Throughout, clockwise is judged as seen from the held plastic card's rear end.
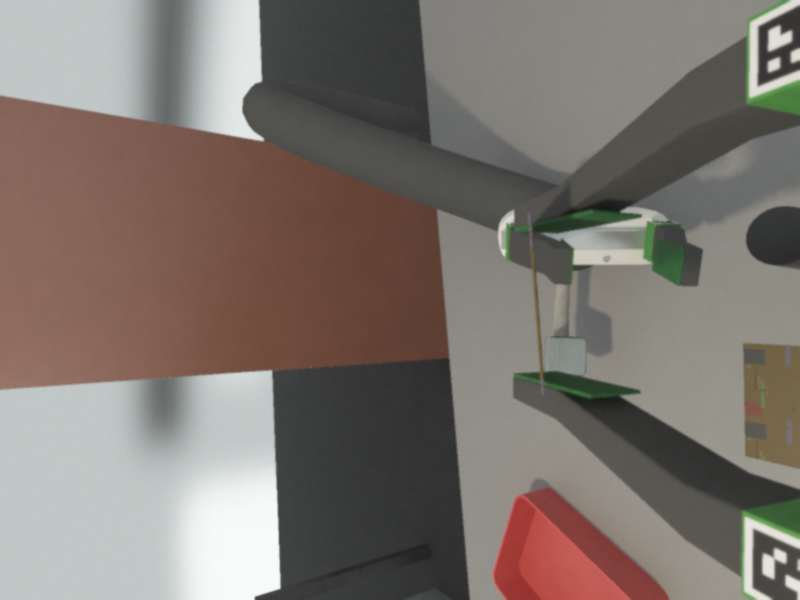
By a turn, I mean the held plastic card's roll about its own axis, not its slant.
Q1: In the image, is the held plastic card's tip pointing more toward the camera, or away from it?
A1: Away
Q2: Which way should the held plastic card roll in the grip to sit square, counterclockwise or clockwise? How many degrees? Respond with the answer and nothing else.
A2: 5° clockwise
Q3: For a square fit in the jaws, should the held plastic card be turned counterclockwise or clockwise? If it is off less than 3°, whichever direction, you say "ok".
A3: Clockwise
